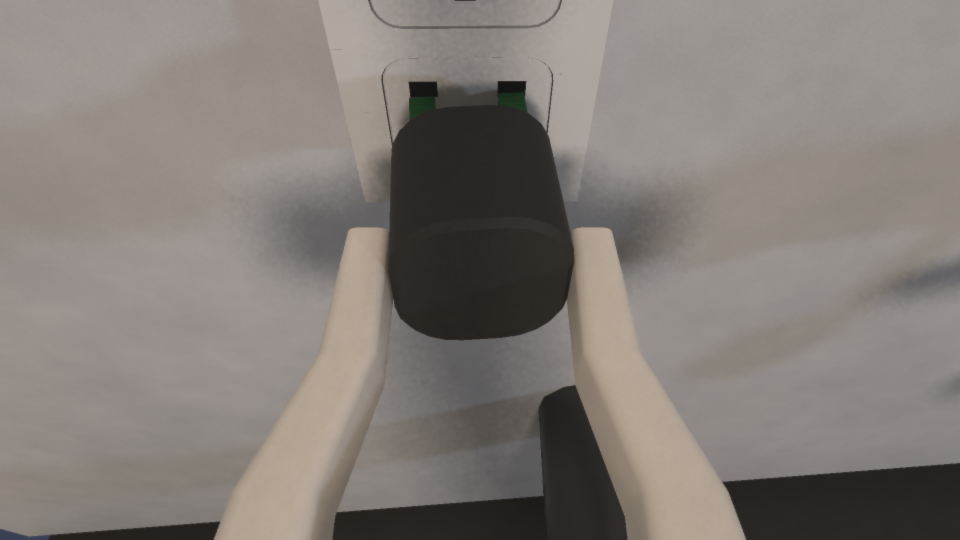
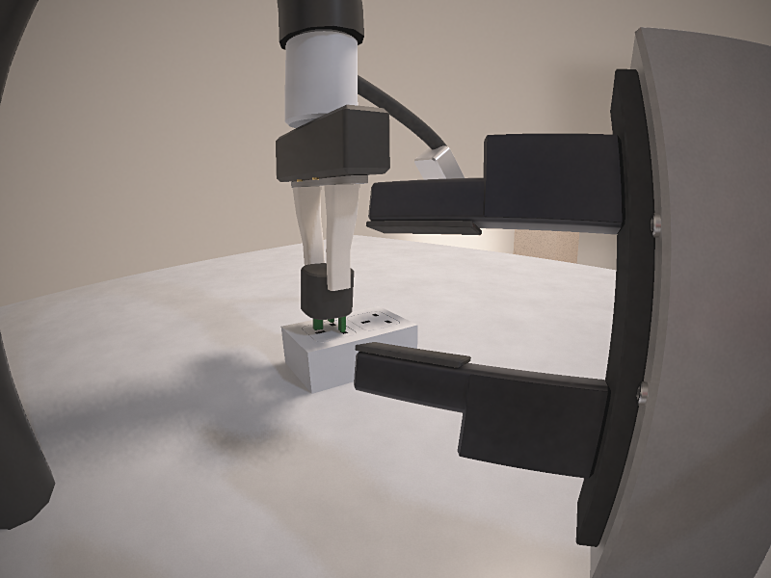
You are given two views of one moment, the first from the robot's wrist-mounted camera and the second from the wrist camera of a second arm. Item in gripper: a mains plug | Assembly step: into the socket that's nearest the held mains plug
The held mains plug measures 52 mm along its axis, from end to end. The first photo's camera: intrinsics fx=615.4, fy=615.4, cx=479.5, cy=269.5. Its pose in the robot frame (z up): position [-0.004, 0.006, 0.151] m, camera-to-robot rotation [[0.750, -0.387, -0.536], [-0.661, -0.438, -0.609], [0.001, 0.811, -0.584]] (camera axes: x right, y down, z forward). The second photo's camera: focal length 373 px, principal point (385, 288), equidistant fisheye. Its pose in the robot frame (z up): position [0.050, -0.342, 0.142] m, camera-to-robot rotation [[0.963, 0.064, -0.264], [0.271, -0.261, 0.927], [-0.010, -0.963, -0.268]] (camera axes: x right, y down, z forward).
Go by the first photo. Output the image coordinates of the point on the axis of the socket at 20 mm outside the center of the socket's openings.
(467, 173)
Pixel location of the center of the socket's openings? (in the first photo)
(468, 119)
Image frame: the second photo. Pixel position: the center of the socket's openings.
(328, 330)
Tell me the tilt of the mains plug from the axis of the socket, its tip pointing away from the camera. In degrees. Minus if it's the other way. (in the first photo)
3
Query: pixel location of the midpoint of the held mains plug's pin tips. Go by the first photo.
(467, 130)
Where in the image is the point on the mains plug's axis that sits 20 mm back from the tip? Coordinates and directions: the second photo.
(326, 305)
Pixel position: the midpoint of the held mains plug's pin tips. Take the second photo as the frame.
(326, 327)
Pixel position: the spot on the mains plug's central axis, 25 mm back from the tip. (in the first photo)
(473, 198)
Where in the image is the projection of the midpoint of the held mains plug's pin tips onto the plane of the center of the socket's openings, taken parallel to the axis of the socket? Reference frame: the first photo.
(467, 124)
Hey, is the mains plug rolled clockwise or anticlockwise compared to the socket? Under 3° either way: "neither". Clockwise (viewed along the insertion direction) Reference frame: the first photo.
neither
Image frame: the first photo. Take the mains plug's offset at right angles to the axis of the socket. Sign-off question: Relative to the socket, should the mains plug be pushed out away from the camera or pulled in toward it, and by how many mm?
In toward the camera, 2 mm
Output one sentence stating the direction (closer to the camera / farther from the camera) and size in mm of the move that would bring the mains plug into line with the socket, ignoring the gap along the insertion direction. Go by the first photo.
Move it 2 mm closer to the camera.
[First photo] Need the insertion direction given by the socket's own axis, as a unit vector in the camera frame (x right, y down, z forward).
[0.00, -0.81, 0.58]
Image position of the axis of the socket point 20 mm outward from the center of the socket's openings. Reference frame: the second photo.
(326, 308)
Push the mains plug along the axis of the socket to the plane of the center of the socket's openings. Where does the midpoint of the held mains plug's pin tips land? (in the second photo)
(326, 330)
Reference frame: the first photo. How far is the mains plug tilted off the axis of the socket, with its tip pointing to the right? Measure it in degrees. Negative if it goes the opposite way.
-4
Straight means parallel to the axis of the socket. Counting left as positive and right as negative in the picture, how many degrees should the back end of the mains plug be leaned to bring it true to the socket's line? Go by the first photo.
4°
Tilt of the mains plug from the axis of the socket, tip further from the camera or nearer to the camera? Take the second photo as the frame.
further
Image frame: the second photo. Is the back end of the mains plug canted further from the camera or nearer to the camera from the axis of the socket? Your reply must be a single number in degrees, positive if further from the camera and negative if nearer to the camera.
-3
